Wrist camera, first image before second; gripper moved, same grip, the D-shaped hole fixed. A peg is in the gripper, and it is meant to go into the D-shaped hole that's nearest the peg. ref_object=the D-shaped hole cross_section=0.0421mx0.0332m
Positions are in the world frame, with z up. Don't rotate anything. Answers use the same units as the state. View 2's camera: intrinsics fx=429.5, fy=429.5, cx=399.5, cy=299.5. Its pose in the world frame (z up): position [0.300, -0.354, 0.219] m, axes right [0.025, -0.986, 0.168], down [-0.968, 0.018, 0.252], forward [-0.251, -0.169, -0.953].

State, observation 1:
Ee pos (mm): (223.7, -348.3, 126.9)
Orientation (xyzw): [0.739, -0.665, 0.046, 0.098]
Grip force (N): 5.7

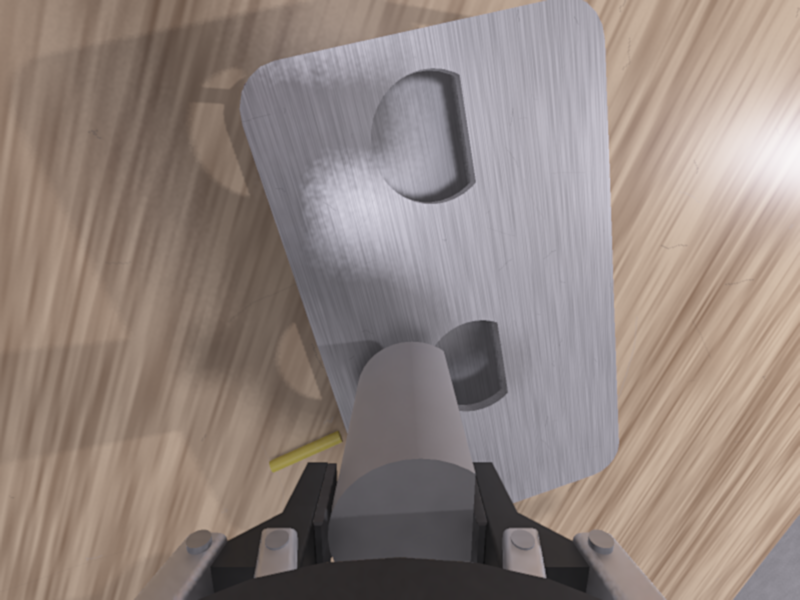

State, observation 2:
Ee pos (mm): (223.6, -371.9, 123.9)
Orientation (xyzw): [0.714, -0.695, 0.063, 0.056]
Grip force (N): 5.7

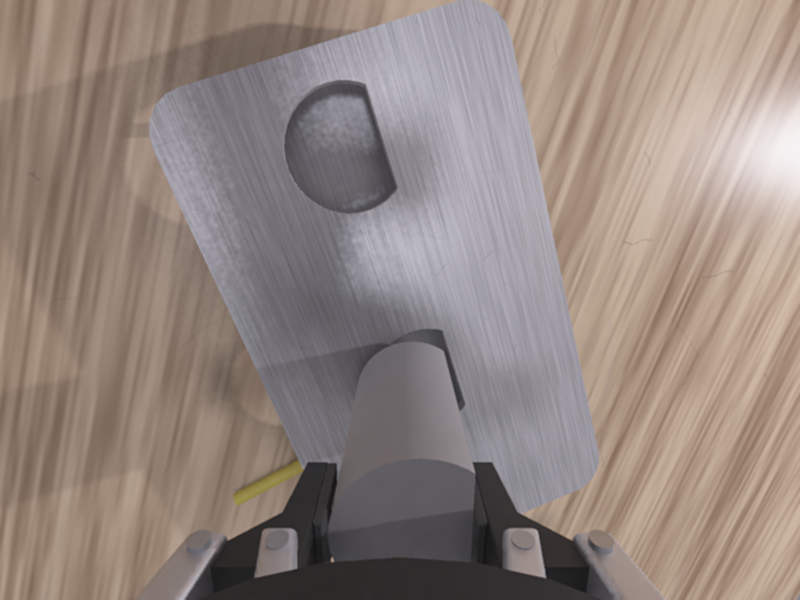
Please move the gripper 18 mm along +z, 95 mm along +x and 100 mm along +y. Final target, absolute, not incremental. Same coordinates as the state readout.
(318.6, -271.9, 141.9)
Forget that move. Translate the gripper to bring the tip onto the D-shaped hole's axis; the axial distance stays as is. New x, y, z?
(226.3, -378.5, 123.9)
